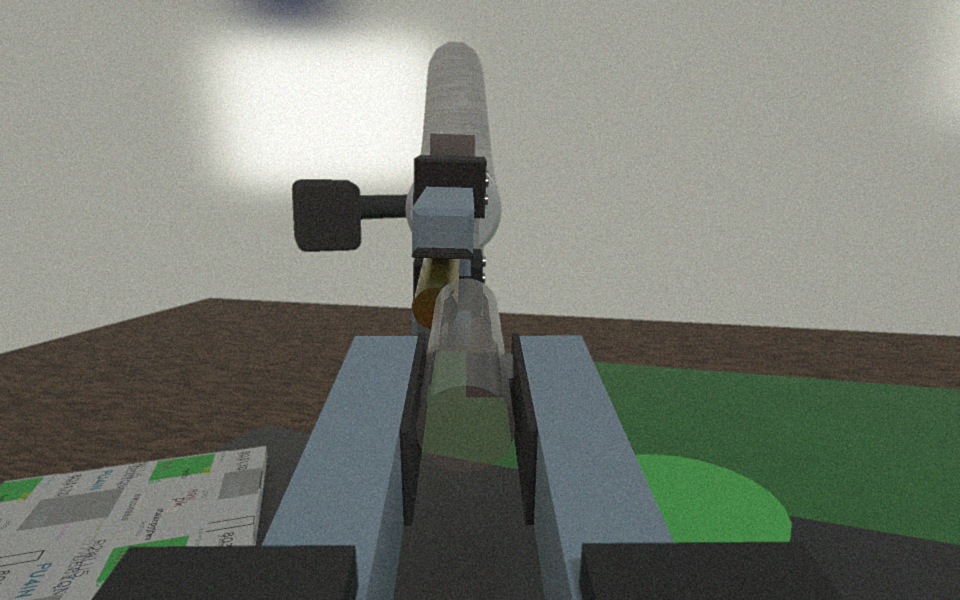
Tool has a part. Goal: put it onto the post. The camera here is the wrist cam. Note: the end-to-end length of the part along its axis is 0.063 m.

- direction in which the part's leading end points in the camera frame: [-0.02, -0.34, 0.94]
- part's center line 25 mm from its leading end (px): (466, 344)
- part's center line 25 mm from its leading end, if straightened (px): (466, 346)
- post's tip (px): (435, 309)
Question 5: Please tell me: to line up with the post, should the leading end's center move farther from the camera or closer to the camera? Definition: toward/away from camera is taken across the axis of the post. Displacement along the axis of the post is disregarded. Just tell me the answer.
farther
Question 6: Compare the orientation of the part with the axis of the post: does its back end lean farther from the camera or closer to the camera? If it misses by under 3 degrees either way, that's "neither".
neither
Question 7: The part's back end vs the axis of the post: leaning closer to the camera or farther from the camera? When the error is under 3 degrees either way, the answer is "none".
none
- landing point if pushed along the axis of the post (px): (466, 305)
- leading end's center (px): (466, 308)
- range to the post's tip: 17.1 cm
